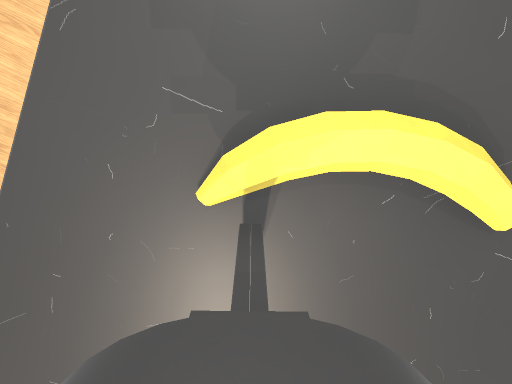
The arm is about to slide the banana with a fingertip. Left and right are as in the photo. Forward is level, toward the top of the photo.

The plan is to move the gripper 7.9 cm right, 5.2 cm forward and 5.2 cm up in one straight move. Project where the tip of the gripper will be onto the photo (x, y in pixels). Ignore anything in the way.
(485, 168)

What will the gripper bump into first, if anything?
Nothing
